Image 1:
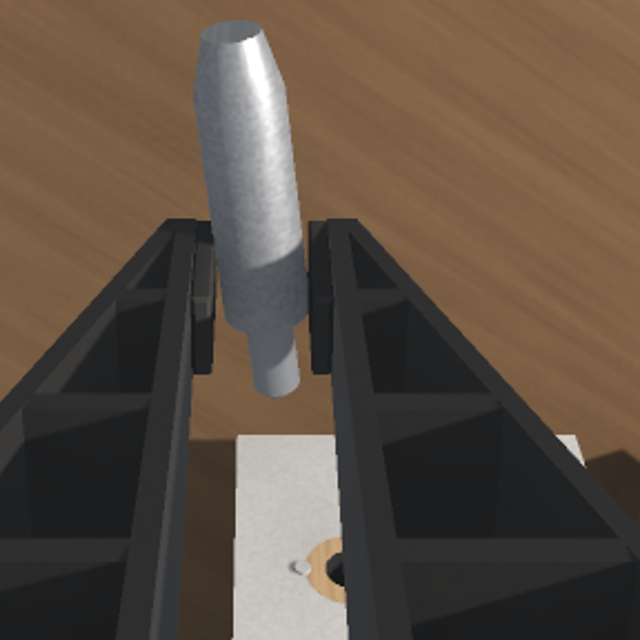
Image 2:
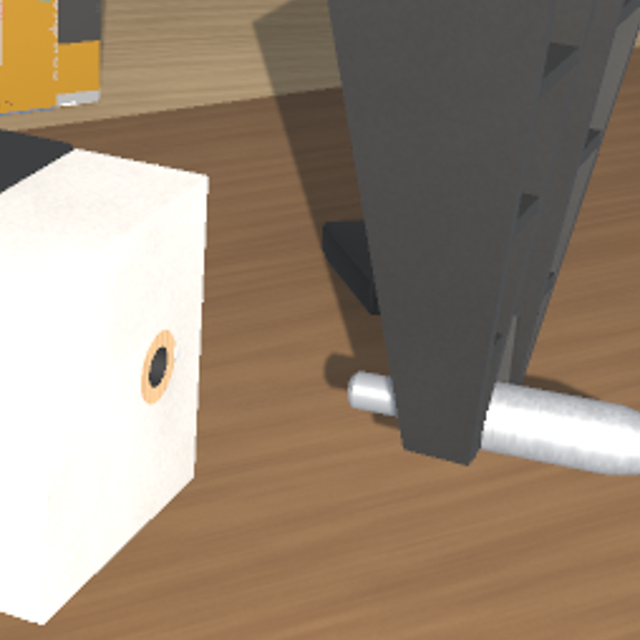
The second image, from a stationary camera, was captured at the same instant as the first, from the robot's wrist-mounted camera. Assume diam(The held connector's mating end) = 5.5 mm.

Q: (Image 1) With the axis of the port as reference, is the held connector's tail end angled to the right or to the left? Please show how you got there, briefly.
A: Tip at [277, 387]
30 mm back along its center line: [248, 163]
If it were straight, that would be at [278, 162]
The difference has a component of 30.5 px to the left
At about 9.02 px/mm, that's 30.5 / 9.02 = 3.4 mm
Its tail end leans asin(3.4 / 30) = 7° that way, so its tip points to the right
Final answer: left
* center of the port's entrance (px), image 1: [350, 569]
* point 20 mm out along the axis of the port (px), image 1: [354, 439]
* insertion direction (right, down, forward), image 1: [0.00, 0.93, 0.37]
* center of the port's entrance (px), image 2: [158, 367]
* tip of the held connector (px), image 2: [350, 388]
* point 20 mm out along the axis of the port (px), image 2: [282, 398]
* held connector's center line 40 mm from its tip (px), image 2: [626, 442]
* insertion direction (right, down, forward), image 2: [-0.89, -0.22, 0.40]
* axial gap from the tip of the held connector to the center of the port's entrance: 27.0 mm
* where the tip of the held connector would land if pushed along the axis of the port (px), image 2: [185, 347]
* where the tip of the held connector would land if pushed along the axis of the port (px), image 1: [276, 565]

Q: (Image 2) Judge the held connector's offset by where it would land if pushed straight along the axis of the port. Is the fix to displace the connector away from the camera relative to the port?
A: No

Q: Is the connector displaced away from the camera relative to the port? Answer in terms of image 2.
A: Yes
